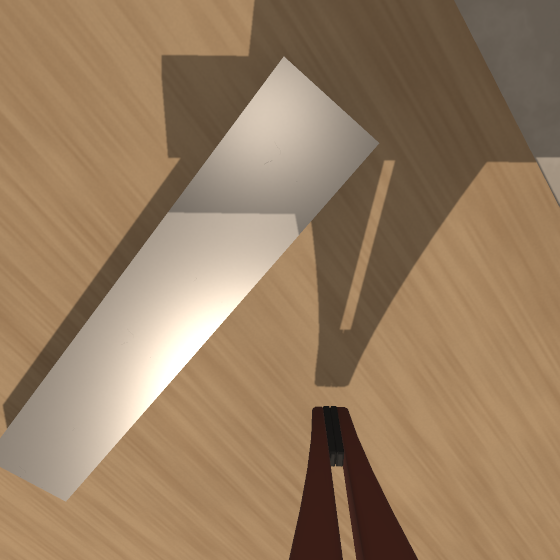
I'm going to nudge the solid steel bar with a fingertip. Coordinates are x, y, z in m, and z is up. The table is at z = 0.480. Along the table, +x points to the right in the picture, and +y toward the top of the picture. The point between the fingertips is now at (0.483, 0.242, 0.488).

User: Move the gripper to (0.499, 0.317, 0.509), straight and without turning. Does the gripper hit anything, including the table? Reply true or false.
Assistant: false

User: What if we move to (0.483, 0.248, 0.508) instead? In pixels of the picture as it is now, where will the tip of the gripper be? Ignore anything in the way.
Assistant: (336, 439)

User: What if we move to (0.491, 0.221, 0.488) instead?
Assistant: (349, 461)
